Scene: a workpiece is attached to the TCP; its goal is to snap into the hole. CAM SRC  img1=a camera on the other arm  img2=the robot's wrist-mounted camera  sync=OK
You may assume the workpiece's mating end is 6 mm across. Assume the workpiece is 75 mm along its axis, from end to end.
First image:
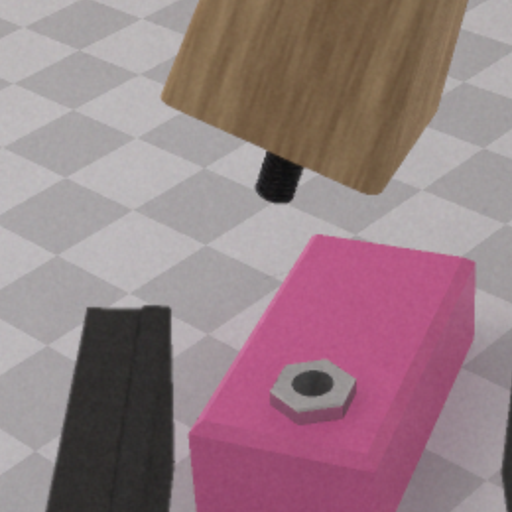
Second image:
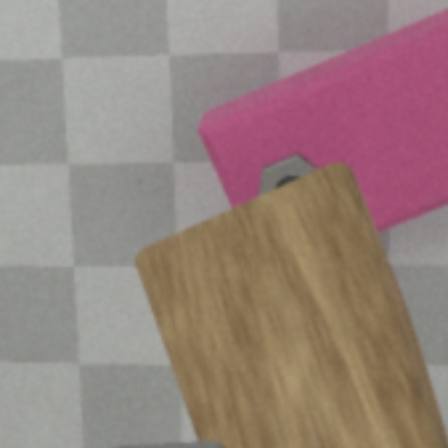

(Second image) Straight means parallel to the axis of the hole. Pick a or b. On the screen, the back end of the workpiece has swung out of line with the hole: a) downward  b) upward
a

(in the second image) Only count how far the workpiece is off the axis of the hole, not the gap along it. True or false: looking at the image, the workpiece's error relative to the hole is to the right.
False

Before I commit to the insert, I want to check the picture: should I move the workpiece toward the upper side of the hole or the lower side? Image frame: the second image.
Move it toward the lower side in the picture.

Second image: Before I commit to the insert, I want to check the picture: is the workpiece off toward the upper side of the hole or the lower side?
It's off toward the upper side in the picture.

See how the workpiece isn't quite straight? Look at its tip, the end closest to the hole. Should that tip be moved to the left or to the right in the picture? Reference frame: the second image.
Right
